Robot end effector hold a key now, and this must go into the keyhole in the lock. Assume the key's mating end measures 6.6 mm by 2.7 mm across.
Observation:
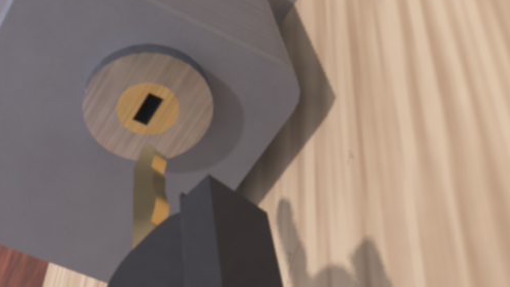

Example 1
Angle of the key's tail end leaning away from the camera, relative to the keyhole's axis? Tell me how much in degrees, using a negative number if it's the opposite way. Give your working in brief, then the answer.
Leading end at [150, 150]
30 mm back along its center line: [154, 279]
If it were straight, that would be at [151, 285]
The difference has a component of 5.3 px nearer to the camera
At about 5.05 px/mm, that's 5.3 / 5.05 = 1.0 mm
Its tail end leans asin(1.0 / 30) = 2° that way, so its leading end points further from the camera
Final answer: -2
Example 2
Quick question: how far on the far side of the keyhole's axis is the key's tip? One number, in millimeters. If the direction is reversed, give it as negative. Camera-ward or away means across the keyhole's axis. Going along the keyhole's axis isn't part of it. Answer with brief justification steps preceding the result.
Leading end at [150, 150], keyhole at [148, 109]
Gap along the axis ≈ 12.6 mm
Pushed straight in, it lands at [150, 110]
Its miss has a component of 1.1 px further from the camera
Scale that way ≈ 4.13 px/mm
Offset = 1.1 / 4.13 = 0.3 mm
Final answer: 0.3
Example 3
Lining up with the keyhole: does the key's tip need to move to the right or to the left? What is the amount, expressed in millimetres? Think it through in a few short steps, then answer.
Leading end at [150, 150], keyhole at [148, 109]
Gap along the axis ≈ 12.6 mm
Pushed straight in, it lands at [150, 110]
Its miss has a component of 2.5 px to the right
Scale that way ≈ 4.97 px/mm
Offset = 2.5 / 4.97 = 0.5 mm
Final answer: Left, 0.5 mm
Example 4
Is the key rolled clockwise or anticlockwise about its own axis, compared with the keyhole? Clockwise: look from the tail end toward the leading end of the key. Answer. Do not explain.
Clockwise
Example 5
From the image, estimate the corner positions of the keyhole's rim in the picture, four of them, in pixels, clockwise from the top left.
[149, 92], [164, 99], [147, 125], [132, 119]
